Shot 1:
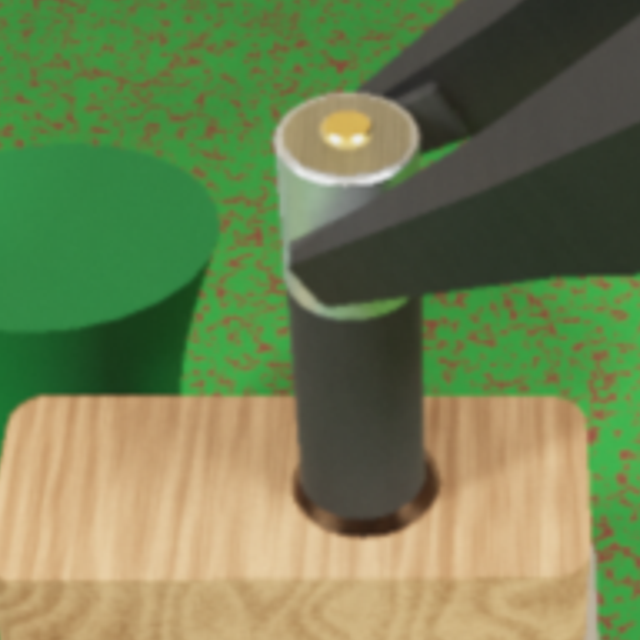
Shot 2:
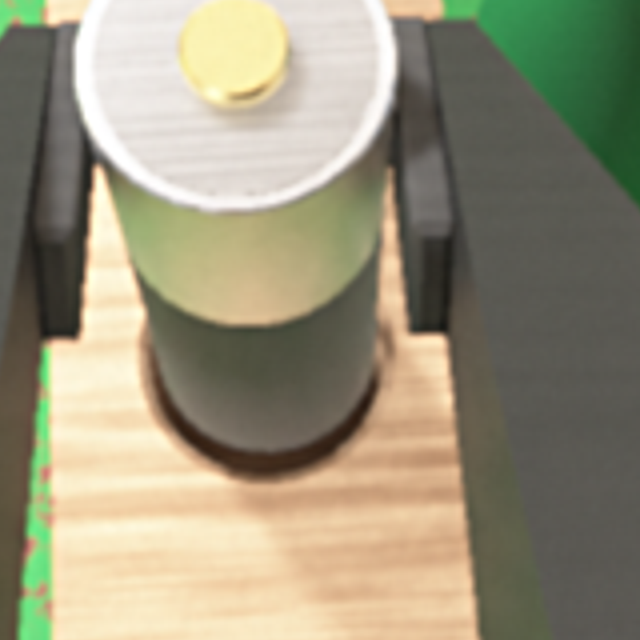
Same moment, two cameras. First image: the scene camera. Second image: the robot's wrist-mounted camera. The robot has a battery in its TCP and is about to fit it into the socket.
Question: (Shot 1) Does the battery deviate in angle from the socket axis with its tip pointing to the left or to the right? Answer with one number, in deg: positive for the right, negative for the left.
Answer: 0.0

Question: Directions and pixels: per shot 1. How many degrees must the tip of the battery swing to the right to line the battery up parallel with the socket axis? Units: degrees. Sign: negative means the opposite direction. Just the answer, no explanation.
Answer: 0.0

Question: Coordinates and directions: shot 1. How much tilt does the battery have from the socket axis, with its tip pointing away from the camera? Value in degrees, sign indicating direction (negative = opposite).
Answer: 0.0

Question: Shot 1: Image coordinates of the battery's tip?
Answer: x=363, y=474

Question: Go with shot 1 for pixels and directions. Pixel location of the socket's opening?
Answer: x=366, y=482

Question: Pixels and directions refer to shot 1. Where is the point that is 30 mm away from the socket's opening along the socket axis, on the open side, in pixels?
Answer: x=357, y=291

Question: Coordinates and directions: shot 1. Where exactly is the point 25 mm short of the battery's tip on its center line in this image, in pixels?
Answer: x=355, y=316

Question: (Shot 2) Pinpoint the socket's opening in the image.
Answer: x=266, y=351

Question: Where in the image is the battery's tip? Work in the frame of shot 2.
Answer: x=266, y=341

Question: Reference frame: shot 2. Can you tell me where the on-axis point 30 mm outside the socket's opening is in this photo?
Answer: x=249, y=212

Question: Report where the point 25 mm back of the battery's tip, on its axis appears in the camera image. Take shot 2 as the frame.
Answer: x=253, y=226

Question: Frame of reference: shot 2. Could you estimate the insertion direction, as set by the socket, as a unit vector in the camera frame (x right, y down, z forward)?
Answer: [0.02, 0.45, 0.89]

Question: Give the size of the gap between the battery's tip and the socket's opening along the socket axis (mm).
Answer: 1.3

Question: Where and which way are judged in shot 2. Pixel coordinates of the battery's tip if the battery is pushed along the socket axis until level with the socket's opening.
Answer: x=267, y=346

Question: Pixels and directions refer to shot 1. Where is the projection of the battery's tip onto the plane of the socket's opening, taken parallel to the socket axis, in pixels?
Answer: x=363, y=482
